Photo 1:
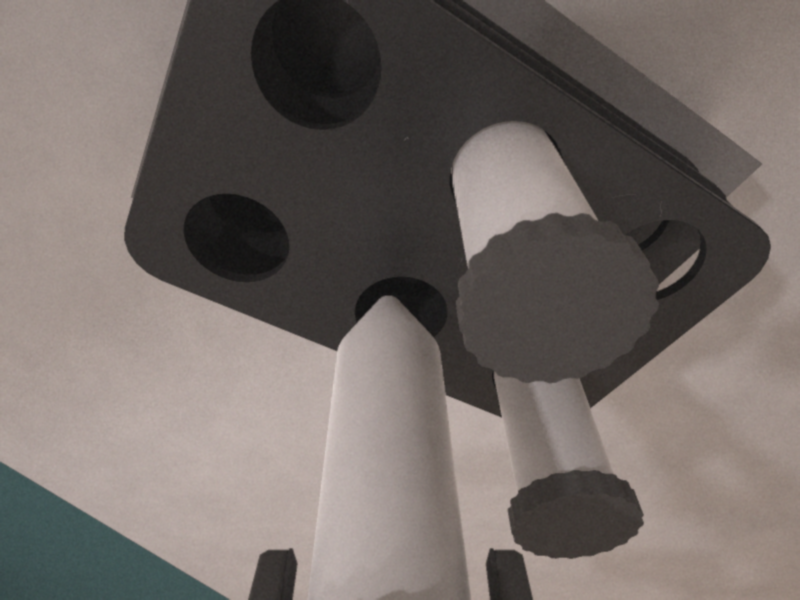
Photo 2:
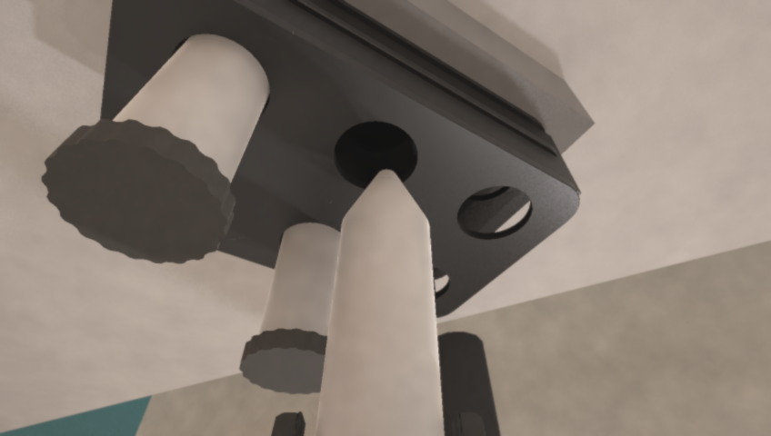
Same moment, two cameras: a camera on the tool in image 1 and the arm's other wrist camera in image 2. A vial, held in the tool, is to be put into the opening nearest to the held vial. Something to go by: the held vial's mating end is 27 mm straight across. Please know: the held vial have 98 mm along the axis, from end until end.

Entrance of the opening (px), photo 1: (401, 314)
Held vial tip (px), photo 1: (388, 305)
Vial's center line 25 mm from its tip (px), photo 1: (388, 361)
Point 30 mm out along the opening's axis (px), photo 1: (401, 387)
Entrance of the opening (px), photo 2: (375, 158)
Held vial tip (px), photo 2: (386, 176)
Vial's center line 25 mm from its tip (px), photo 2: (385, 231)
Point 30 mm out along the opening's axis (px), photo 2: (374, 219)
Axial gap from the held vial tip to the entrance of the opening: 2.8 mm
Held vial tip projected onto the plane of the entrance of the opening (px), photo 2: (386, 172)
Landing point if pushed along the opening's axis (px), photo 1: (388, 299)

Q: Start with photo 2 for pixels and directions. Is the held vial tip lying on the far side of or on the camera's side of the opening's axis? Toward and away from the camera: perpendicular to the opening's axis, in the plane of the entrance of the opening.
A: Far side

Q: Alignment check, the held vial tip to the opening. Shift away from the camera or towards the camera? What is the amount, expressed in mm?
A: 5.9 mm towards

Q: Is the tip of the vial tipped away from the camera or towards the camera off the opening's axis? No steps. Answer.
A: Towards

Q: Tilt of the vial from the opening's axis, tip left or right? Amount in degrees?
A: 1° right

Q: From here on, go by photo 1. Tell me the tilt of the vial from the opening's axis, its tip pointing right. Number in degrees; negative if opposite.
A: -1
